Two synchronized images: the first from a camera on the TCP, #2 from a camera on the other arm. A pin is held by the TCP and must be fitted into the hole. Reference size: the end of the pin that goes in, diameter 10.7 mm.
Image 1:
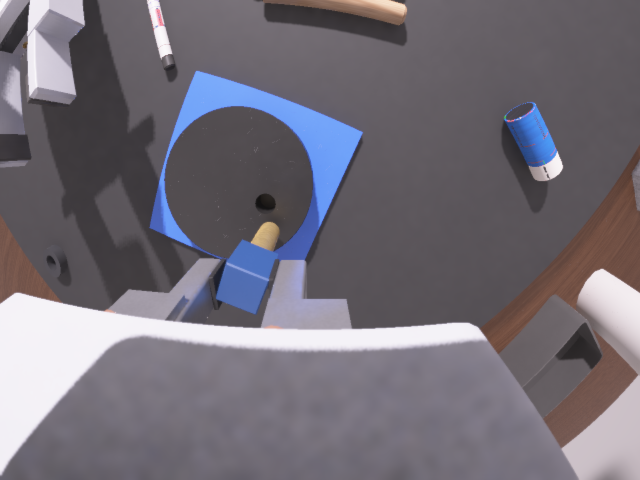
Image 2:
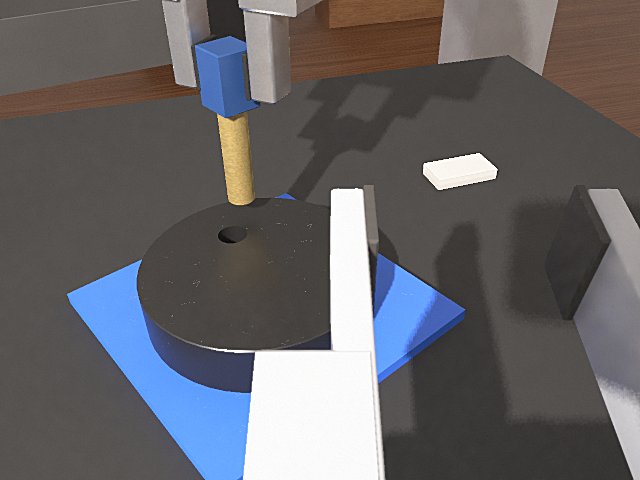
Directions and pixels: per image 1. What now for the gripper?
Move the pin 2.9 mm to the left and 13.0 mm toward the top of the picture. Then push it straight in.
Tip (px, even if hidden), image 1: [269, 231]
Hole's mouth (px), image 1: [265, 203]
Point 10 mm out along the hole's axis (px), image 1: [262, 208]
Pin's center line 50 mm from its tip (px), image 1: [248, 274]
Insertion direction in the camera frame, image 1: [-0.02, -0.34, 0.94]
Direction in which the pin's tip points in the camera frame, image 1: [-0.02, -0.34, 0.94]
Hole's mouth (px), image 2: [232, 234]
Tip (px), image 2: [241, 199]
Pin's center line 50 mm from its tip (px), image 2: [228, 78]
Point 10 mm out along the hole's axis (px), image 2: [229, 213]
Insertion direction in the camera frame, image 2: [0.01, 0.80, 0.60]
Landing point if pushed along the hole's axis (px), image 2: [243, 215]
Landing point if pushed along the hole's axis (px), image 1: [271, 227]
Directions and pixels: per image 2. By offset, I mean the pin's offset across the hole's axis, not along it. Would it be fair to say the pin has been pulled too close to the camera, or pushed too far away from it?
pushed
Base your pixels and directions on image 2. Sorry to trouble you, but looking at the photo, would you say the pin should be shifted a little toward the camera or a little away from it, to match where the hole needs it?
toward
